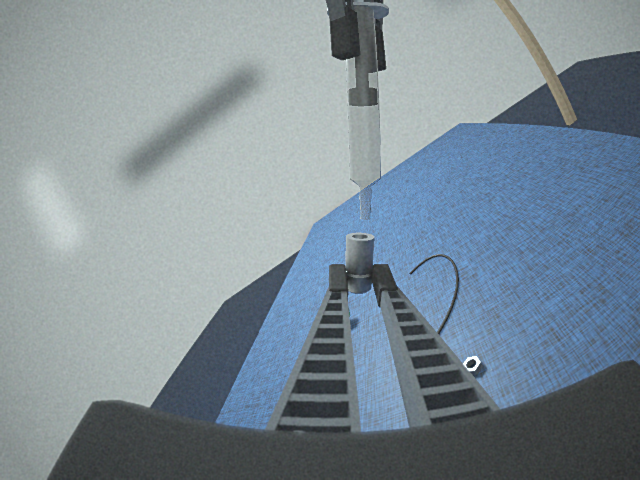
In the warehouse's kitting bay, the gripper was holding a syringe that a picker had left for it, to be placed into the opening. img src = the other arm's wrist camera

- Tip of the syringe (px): (365, 218)
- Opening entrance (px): (360, 236)
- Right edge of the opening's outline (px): (368, 236)
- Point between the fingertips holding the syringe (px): (361, 63)
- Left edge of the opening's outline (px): (352, 236)
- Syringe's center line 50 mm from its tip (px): (362, 96)
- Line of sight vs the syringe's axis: 75°
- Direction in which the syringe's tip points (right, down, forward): [0.04, 0.95, 0.31]
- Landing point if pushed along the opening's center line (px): (365, 233)

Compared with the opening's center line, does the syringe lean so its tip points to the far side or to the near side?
Far side

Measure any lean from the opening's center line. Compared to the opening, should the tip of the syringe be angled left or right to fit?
Left.

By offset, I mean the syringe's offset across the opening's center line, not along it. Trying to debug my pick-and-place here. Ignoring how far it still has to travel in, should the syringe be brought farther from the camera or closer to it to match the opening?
Closer
